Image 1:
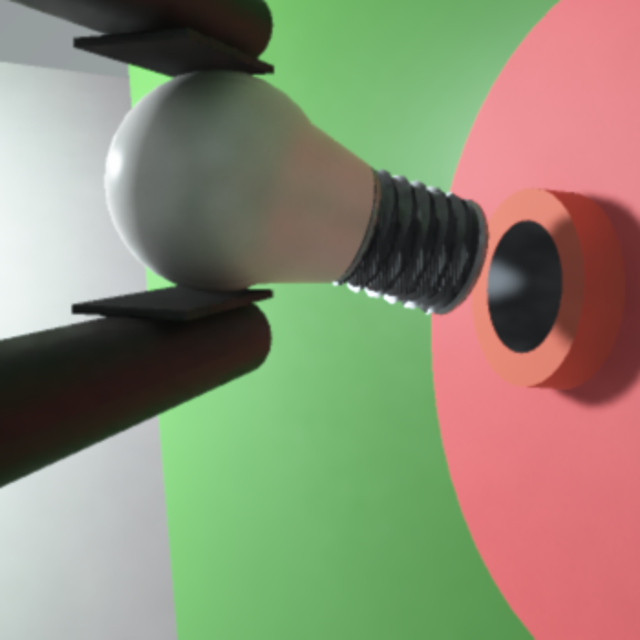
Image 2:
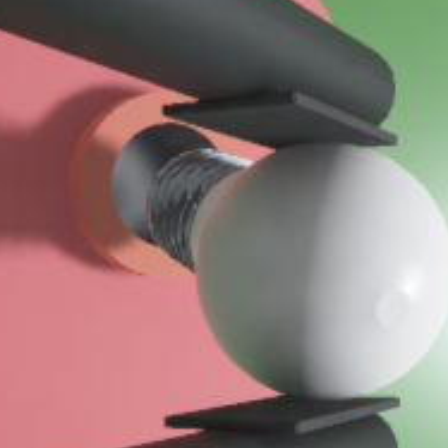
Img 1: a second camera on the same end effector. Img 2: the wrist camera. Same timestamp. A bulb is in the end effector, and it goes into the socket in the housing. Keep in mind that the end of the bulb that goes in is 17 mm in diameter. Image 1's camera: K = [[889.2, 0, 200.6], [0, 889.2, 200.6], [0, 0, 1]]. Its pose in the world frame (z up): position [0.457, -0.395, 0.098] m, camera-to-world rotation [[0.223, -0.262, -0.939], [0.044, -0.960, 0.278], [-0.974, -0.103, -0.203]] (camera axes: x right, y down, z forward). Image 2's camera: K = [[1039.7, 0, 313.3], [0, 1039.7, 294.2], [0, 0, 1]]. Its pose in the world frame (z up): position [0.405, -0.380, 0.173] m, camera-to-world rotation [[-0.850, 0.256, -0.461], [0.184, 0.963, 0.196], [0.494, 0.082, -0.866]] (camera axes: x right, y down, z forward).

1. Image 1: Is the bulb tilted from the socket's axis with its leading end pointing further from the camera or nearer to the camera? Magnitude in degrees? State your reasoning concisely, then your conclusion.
If it were straight, the bulb would be seen about 62° from end-on
It's seen about 63° from end-on
Its tail end leans 63 - 62 = 1° further from the camera, so its leading end points nearer to the camera
So: Nearer, 1°
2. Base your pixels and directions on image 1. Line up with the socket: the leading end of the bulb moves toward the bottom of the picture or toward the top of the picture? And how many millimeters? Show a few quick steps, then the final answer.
Leading end at (456, 258), socket at (521, 286)
Gap along the axis ≈ 10.1 mm
Pushed straight in, it lands at (522, 264)
Its miss has a component of 21.1 px toward the top of the picture
Scale that way ≈ 7.18 px/mm
Offset = 21.1 / 7.18 = 2.9 mm
So: Down, 2.9 mm
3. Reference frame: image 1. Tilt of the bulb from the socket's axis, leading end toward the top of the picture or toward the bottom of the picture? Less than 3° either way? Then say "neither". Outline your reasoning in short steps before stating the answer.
Leading end at (456, 258)
30 mm back along its center line: (254, 193)
If it were straight, that would be at (245, 237)
The difference has a component of 45.0 px toward the top of the picture
At about 7.64 px/mm, that's 45.0 / 7.64 = 5.9 mm
Its tail end leans asin(5.9 / 30) = 11° that way, so its leading end points toward the bottom of the picture
So: Down
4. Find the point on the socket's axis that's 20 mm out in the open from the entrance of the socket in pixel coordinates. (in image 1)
(388, 273)
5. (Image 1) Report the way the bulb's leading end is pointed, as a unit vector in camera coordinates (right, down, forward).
[0.94, 0.30, 0.19]
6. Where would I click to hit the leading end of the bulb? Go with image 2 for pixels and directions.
(200, 206)
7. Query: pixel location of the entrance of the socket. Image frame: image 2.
(171, 185)
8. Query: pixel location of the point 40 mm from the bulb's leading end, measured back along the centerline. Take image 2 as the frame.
(345, 282)
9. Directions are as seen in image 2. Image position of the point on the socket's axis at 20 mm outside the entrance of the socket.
(229, 184)
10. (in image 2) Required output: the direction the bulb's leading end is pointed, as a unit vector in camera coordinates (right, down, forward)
[-0.48, -0.28, 0.83]
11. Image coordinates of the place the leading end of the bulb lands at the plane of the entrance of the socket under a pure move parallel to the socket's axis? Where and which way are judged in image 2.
(173, 205)
